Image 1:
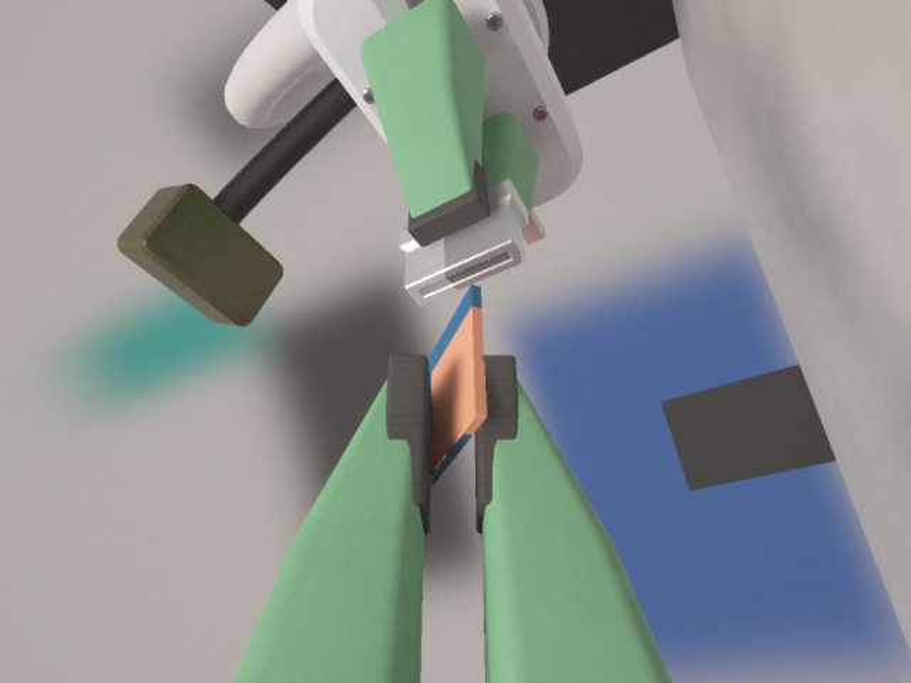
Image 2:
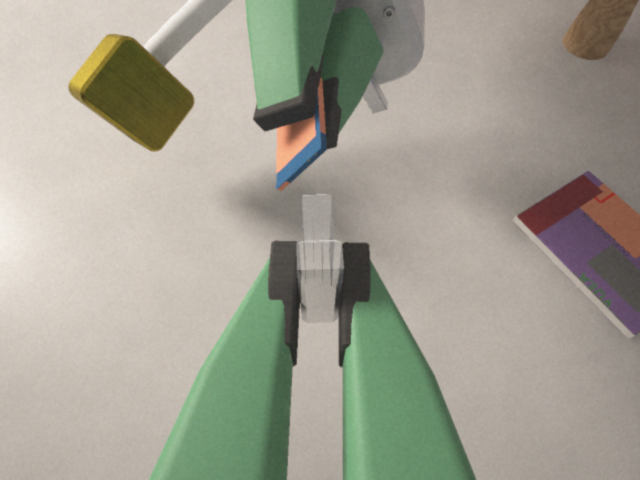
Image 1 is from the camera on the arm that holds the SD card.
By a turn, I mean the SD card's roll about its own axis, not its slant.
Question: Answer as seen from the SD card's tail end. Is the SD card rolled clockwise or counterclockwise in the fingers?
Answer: Clockwise
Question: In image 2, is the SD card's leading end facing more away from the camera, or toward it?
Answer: Toward
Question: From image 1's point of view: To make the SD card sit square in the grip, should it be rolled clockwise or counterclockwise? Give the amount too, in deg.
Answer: Counterclockwise, 23°
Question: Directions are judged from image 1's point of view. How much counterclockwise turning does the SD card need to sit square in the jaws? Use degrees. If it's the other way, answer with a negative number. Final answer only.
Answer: 23
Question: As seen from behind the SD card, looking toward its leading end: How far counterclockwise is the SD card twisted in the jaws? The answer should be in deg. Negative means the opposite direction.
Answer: -23
